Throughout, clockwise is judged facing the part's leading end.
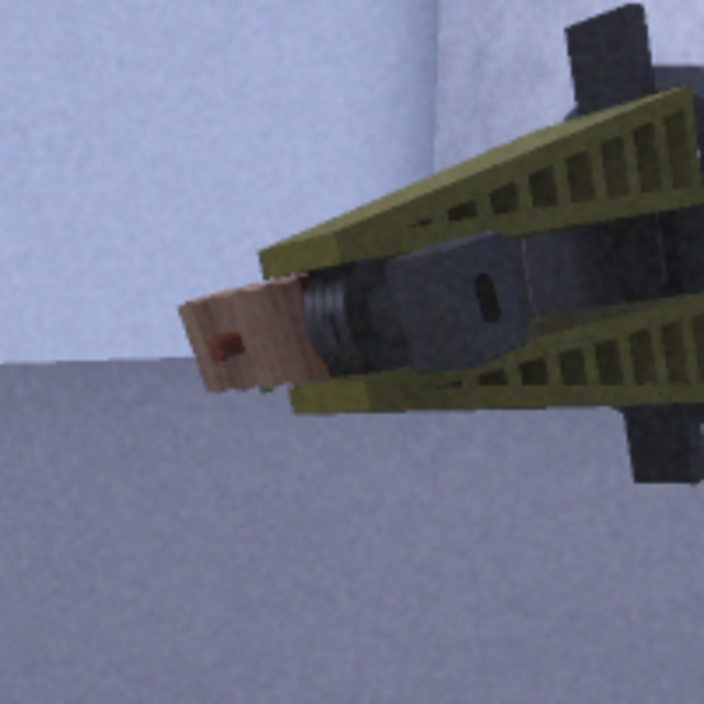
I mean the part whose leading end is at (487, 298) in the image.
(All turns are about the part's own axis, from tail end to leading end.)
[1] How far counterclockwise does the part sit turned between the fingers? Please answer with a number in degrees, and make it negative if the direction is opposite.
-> 7
